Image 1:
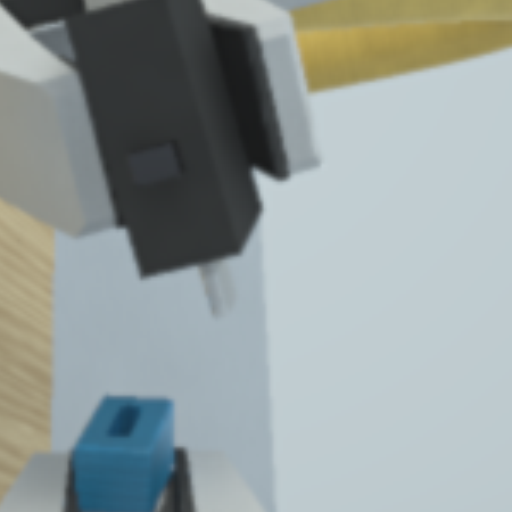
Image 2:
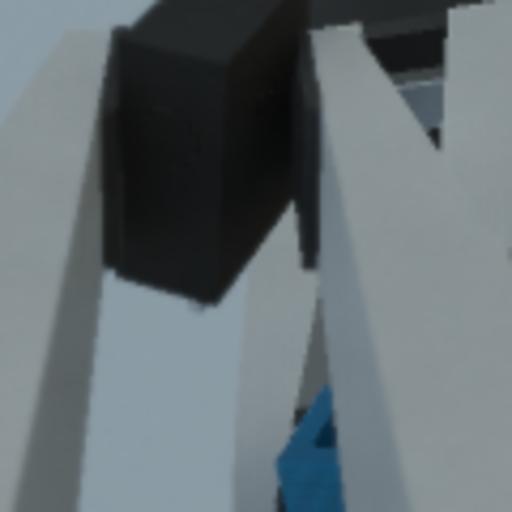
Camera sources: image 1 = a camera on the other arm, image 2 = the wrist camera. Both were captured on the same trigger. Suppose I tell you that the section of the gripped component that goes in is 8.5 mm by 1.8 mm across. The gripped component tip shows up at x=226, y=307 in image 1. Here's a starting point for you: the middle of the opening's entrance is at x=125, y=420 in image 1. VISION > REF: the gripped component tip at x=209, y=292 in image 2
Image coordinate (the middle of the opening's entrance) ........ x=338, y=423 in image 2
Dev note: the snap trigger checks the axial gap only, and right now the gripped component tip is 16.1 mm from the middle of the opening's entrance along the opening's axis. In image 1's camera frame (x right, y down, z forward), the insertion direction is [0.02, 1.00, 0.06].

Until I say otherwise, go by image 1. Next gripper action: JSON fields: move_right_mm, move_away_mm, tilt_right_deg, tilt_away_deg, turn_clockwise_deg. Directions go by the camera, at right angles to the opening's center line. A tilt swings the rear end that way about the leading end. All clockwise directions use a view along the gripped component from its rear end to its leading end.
{"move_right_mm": -12.2, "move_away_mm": 3.9, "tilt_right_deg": 15, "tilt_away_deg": -6, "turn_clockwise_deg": 0}
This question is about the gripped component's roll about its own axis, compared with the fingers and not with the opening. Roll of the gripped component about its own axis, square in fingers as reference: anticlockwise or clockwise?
Clockwise
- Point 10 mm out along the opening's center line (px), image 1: x=123, y=346
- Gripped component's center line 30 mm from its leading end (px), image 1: x=153, y=59
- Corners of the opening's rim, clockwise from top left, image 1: x=121, y=404, x=145, y=406, x=129, y=438, x=104, y=436
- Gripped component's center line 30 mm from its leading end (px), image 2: x=217, y=62
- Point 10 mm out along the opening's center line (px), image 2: x=321, y=350
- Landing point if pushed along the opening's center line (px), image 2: x=238, y=408
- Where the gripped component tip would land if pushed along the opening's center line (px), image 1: x=226, y=432
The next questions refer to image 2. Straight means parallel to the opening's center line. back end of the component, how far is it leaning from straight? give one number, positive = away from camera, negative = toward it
-10°
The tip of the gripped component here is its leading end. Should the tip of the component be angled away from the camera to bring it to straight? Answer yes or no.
no
